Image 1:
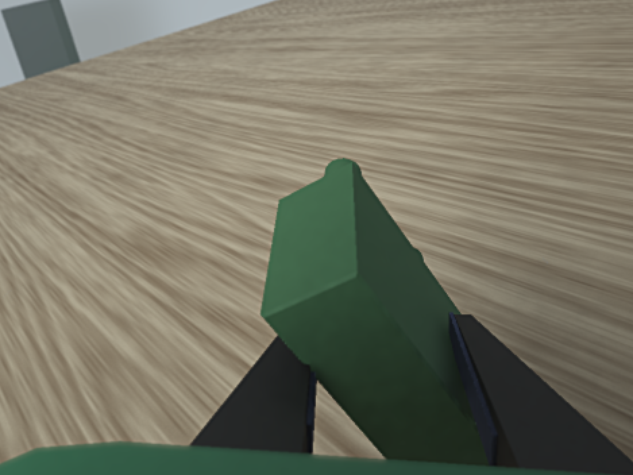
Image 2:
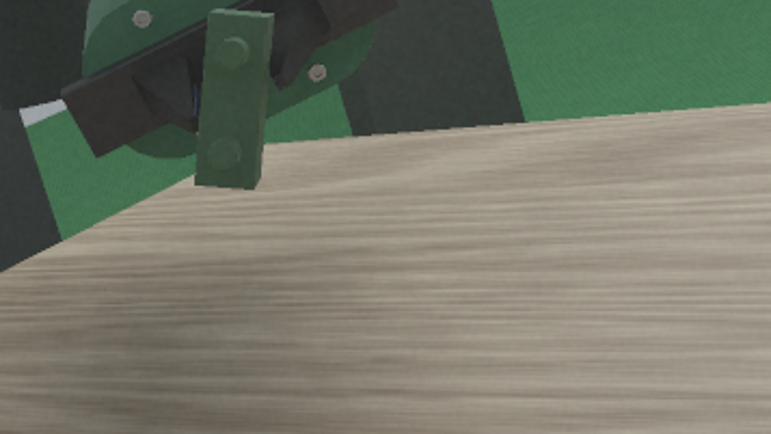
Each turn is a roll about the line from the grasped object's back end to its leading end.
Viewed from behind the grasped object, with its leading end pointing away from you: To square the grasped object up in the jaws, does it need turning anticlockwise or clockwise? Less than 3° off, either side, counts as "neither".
Clockwise
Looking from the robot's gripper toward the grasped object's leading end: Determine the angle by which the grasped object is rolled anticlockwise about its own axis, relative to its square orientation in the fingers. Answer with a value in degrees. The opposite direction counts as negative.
32
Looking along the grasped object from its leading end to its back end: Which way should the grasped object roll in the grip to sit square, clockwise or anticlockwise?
Anticlockwise
